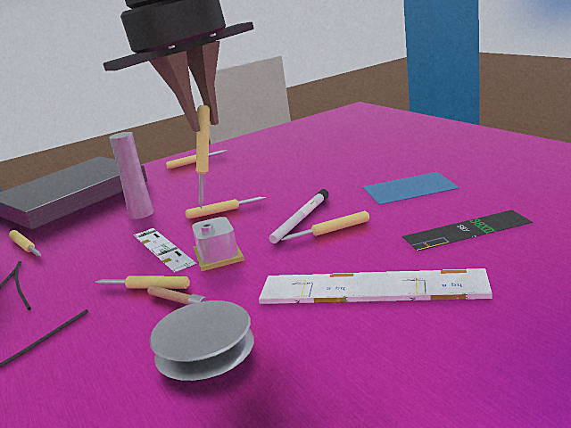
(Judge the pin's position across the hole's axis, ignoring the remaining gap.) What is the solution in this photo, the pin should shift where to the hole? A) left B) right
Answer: B
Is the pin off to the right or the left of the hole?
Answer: It's off to the left.
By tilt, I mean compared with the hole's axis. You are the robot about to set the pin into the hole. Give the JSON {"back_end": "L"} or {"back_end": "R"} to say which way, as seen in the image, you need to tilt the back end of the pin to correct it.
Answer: {"back_end": "L"}
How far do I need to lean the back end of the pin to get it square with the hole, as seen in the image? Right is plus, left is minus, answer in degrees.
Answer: -13°
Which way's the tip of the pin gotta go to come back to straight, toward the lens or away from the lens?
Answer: Away
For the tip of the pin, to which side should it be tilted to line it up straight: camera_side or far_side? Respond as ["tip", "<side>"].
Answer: ["tip", "far_side"]
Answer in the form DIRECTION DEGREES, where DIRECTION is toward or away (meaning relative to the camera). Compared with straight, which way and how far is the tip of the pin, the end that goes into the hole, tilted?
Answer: toward 5
